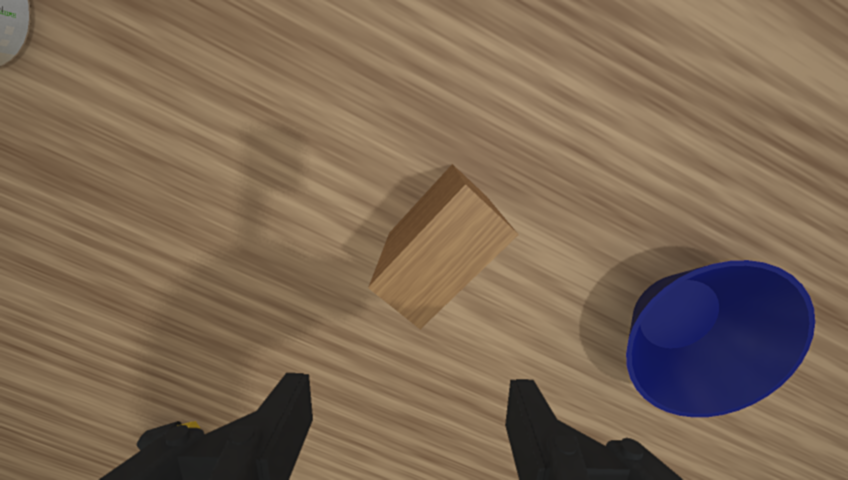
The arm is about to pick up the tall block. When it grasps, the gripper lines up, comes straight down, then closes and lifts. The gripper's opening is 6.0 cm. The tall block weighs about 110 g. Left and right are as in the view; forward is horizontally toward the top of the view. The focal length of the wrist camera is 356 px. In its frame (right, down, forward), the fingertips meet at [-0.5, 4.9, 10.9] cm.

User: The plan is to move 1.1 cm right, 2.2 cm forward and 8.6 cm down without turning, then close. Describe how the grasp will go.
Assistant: It's held firmly, and lifts cleanly.

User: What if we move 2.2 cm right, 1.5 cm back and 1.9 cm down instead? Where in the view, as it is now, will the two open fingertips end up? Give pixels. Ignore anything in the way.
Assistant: [390, 392] and [553, 397]

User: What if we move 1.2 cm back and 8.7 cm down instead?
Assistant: [363, 300] and [472, 303]

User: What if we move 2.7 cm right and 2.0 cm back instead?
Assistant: [399, 448] and [586, 453]

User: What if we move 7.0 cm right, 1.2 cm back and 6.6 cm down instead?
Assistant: [498, 321] and [620, 324]
